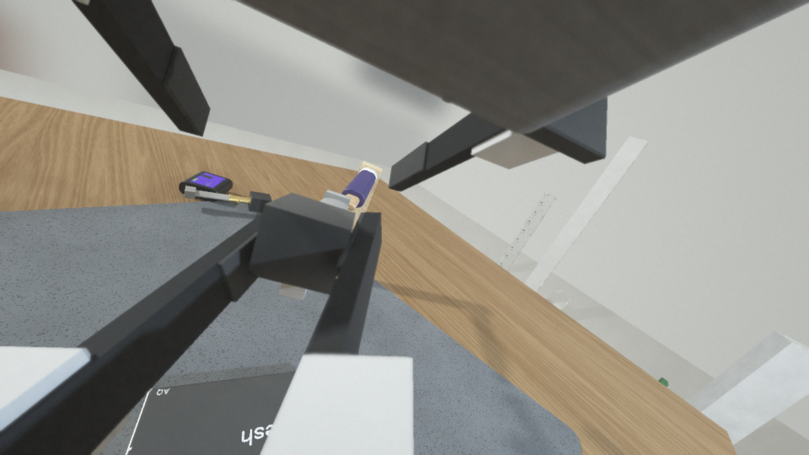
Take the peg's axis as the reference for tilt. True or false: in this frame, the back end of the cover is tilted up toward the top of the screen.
True
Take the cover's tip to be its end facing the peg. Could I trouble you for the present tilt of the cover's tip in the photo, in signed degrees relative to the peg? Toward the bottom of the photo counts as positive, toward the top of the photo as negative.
+8°
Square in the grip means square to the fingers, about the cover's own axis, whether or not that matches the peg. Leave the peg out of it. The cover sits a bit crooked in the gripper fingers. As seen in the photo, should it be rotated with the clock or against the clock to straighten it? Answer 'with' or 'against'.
against
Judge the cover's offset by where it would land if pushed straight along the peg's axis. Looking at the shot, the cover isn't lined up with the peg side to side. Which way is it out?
Left
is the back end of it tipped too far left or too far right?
right
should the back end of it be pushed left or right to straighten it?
left
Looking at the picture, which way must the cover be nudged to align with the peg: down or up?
Down
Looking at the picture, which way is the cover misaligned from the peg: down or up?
Up
